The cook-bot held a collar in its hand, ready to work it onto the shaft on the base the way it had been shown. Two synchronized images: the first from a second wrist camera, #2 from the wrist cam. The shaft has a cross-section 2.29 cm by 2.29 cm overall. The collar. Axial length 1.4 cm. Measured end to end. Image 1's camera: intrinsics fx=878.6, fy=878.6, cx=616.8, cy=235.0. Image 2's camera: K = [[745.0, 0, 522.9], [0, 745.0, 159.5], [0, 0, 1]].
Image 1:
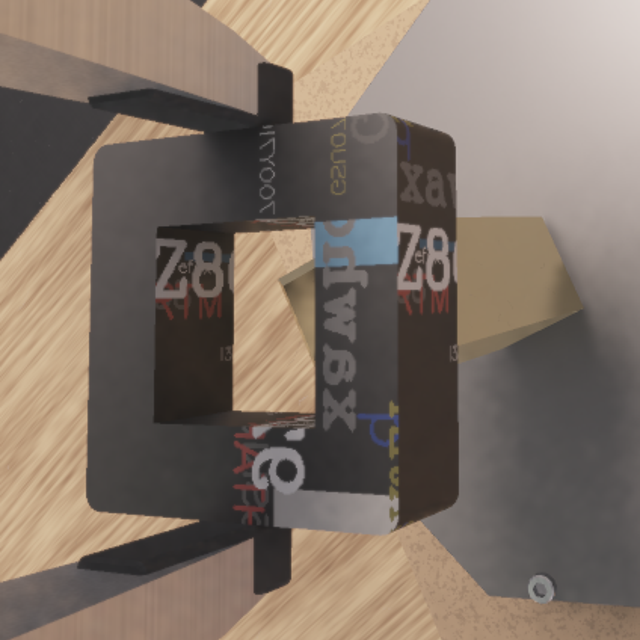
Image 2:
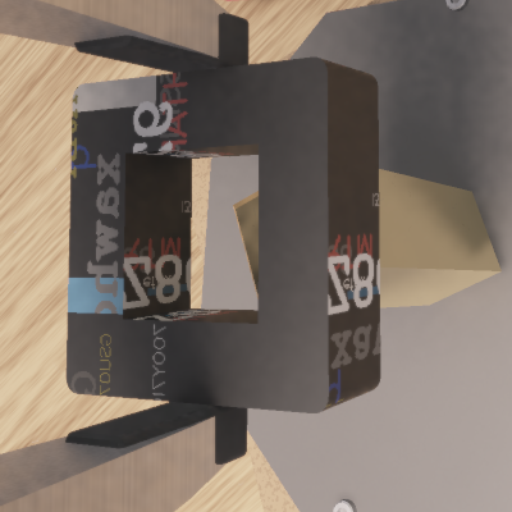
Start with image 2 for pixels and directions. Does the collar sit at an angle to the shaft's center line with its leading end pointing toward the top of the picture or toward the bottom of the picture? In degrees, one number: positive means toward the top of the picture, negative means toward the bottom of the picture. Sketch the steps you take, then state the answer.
Leading end at (251, 231)
10 mm back along its center line: (209, 233)
If it were straight, that would be at (207, 228)
The difference has a component of 5.3 px toward the bottom of the picture
At about 6.21 px/mm, that's 5.3 / 6.21 = 0.9 mm
Its rear end leans asin(0.9 / 10) = 5° that way, so its leading end points toward the top of the picture
=> 5
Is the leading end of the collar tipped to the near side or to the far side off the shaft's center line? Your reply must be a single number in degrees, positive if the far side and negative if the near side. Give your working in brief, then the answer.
Leading end at (251, 231)
10 mm back along its center line: (209, 233)
If it were straight, that would be at (207, 228)
The difference has a component of 2.2 px to the near side
At about 4.62 px/mm, that's 2.2 / 4.62 = 0.5 mm
Its rear end leans asin(0.5 / 10) = 3° that way, so its leading end points to the far side
=> 3
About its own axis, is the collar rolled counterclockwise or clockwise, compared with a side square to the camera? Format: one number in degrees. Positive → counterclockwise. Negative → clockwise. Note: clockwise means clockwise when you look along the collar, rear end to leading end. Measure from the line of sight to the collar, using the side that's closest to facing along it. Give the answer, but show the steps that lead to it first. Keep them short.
Across its leading end, its midline runs from (251, 383) to (252, 85)
Square to the camera, that would run from (252, 383) to (250, 85)
So it's rolled about 1° clockwise
=> -1
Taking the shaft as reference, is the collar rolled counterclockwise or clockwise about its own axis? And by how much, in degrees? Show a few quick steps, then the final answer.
Across its leading end, its midline runs from (251, 383) to (252, 85)
Matched to the shaft, that would run from (300, 373) to (206, 101)
So it's rolled about 23° clockwise
=> 23° clockwise
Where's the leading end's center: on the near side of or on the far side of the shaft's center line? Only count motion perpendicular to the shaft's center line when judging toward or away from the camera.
Near side
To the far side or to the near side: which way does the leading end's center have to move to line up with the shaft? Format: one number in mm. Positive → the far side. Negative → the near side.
1.0
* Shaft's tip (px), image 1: (350, 314)
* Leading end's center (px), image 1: (305, 320)
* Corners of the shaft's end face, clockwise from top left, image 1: (283, 285), (372, 234), (420, 345), (327, 392)
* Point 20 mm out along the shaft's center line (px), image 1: (261, 330)
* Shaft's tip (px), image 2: (284, 233)
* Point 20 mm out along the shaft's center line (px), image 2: (200, 226)
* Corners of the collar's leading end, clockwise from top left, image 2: (141, 96), (379, 72), (381, 392), (137, 375)
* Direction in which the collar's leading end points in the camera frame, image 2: [0.35, 0.06, 0.93]
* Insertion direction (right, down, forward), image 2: [0.39, 0.15, 0.91]
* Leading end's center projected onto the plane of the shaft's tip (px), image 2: (288, 235)
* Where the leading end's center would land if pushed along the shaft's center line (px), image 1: (344, 313)
